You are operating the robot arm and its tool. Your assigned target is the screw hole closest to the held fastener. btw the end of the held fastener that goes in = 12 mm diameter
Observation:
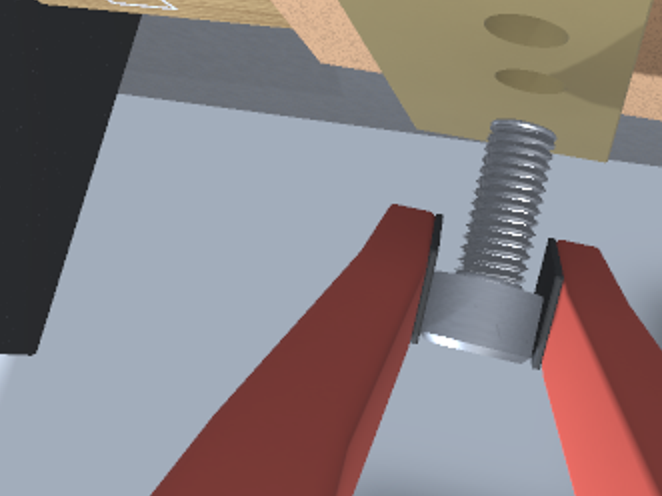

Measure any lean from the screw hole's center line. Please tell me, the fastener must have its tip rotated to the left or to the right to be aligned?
To the left.
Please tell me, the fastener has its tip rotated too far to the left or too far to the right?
Too far to the right.
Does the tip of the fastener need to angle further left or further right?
Further left
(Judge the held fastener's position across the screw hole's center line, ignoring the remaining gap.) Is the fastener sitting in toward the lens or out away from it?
in
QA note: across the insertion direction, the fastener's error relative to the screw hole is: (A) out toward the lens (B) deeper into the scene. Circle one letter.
A
